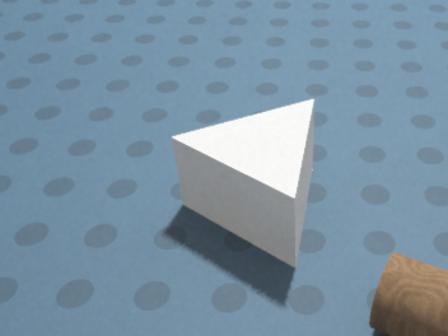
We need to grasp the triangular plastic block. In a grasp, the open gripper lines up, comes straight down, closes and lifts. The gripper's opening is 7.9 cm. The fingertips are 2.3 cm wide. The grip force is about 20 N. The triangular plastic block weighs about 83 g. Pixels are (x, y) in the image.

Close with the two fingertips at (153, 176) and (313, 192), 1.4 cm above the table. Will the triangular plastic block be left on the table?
No
